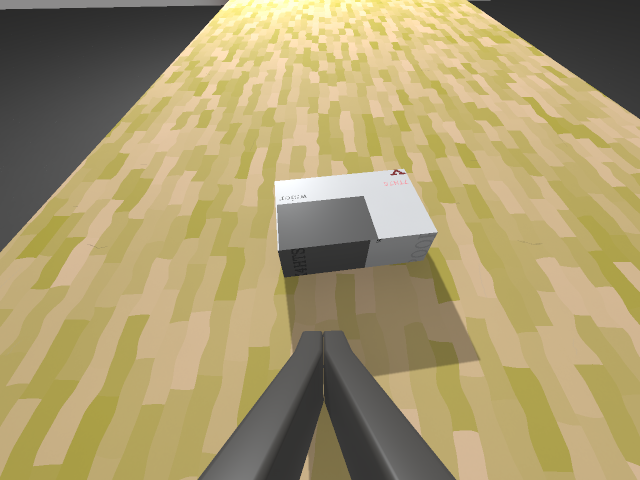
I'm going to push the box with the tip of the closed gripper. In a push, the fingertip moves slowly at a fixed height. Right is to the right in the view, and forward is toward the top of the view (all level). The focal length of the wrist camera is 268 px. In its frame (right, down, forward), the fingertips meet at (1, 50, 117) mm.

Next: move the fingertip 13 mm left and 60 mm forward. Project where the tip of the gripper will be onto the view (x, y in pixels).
(299, 246)

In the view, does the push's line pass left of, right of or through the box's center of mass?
Left of it

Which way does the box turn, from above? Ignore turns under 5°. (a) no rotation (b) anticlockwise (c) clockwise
c

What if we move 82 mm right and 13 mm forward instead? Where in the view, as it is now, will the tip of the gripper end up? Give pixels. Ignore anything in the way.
(501, 324)

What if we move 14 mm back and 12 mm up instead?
(323, 386)

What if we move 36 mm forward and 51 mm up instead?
(321, 214)
